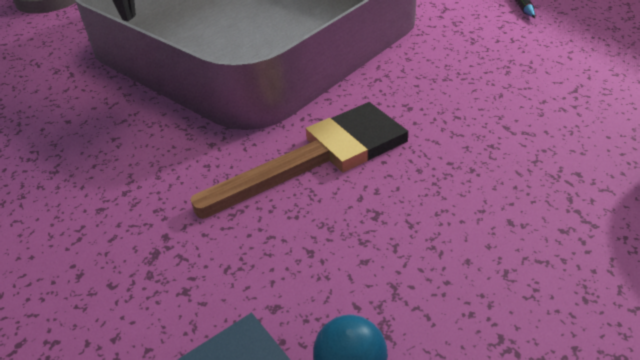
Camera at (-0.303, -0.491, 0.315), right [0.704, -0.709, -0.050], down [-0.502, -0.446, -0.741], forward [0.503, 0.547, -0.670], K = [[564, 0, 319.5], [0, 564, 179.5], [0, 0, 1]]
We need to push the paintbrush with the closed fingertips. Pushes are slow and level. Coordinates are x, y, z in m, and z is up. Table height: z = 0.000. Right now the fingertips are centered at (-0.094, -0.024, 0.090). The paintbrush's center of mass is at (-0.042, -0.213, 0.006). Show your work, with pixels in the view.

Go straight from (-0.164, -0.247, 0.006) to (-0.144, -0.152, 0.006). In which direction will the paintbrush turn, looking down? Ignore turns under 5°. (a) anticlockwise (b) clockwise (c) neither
Center of mass: (322, 150)
Path: (238, 249) to (185, 177)
Looking along the push, its line passes 0.112 m left of the center of mass.
Pushing on the left turns it clockwise.
Answer: b
